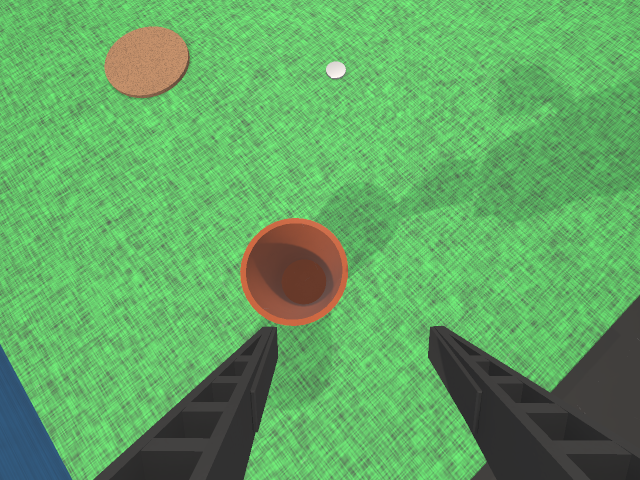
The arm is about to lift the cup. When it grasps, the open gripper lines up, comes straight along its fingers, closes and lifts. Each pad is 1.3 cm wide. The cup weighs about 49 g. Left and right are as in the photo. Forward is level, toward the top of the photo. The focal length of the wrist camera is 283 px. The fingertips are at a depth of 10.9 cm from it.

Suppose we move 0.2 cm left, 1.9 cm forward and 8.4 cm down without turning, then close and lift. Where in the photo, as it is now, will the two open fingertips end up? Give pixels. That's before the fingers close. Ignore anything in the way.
(295, 299) and (379, 298)

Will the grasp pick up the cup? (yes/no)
no

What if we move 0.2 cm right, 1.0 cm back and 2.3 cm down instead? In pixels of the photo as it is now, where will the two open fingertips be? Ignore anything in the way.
(289, 358) and (416, 358)

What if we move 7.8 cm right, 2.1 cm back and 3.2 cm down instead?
(451, 381) and (576, 381)

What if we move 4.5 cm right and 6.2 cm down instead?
(369, 330) and (467, 330)

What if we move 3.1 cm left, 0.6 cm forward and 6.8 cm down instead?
(246, 318) and (339, 318)
